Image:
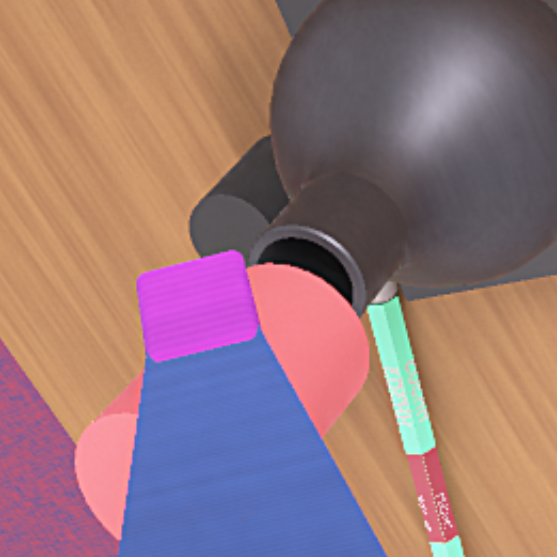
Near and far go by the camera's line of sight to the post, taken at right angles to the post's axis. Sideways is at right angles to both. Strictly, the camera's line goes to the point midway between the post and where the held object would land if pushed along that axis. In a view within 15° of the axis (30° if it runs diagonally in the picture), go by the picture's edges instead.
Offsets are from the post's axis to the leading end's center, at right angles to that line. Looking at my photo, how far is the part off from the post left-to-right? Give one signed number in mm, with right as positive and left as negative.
+3 mm

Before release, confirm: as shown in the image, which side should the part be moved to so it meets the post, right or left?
Left

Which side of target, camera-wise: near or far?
Near.

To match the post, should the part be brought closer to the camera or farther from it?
Farther

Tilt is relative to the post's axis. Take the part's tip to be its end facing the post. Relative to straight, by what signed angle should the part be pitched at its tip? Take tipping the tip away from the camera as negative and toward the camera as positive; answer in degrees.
+2°

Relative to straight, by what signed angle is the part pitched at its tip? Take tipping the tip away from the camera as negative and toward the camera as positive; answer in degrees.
-2°

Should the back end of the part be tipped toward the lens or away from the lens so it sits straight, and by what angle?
Away from the lens, 2°
